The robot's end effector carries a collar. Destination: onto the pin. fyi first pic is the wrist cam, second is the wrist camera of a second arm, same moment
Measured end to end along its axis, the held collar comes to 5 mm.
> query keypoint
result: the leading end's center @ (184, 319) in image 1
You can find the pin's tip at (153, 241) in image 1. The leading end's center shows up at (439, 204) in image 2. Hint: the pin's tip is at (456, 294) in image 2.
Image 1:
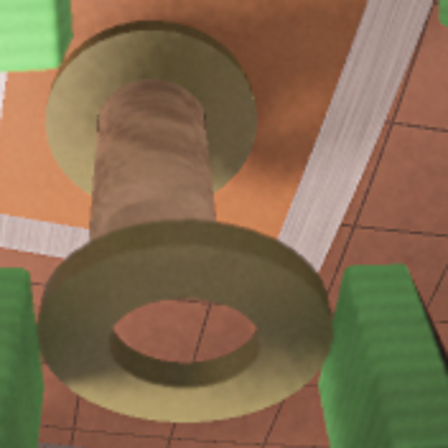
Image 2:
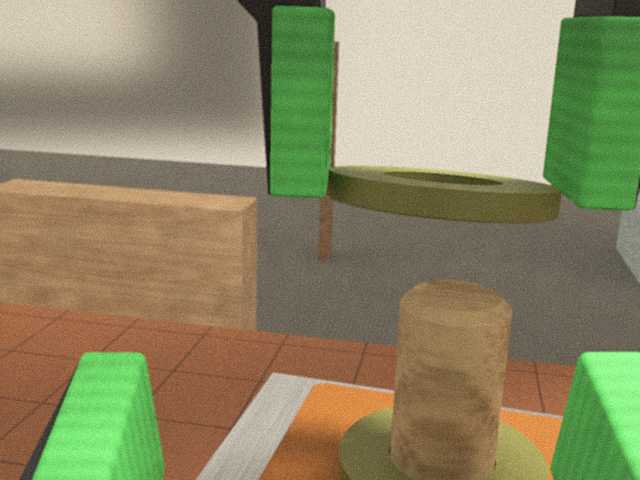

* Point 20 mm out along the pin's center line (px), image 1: (154, 335)
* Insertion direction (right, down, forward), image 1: [0.00, -0.55, 0.84]
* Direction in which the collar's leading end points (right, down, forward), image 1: [0.04, -0.64, 0.77]
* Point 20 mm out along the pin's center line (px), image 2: (465, 187)
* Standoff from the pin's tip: 16.7 mm
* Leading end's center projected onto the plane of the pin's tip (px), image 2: (432, 293)
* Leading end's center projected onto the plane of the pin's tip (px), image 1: (180, 242)
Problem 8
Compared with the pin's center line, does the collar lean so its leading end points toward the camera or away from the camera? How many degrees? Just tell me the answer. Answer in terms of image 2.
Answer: Toward, 7°
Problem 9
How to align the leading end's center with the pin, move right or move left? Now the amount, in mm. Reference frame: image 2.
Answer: Right, 4.2 mm
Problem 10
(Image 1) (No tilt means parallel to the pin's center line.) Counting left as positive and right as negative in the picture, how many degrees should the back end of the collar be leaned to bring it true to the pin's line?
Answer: -3°
